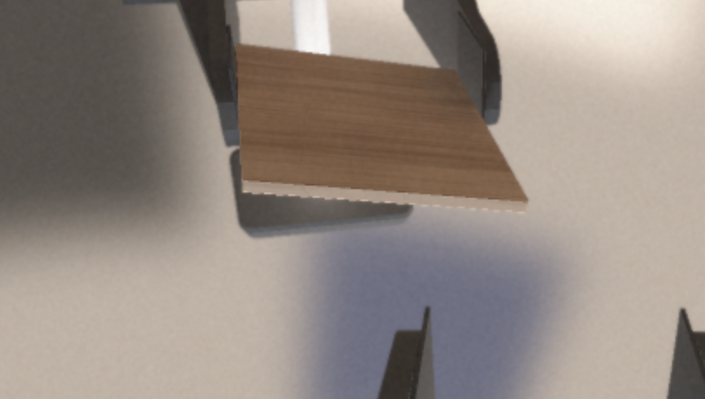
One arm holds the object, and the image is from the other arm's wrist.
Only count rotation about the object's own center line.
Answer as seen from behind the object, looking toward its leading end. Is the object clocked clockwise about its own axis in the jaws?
No

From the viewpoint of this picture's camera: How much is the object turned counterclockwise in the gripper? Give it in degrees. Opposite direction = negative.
-11

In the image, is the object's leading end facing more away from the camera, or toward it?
Toward

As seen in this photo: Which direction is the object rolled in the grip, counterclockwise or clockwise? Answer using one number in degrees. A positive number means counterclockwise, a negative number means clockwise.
-11

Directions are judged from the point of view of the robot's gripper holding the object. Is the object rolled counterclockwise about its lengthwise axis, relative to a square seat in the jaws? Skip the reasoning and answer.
Yes
